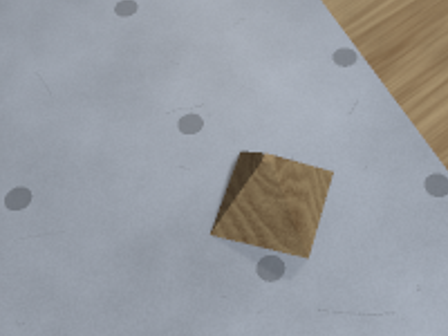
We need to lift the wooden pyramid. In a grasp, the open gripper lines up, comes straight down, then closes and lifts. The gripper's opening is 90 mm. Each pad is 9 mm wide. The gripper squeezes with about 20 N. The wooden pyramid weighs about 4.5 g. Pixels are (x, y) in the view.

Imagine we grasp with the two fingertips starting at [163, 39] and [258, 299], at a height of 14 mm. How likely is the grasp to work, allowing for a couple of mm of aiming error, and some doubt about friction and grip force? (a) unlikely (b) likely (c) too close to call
a
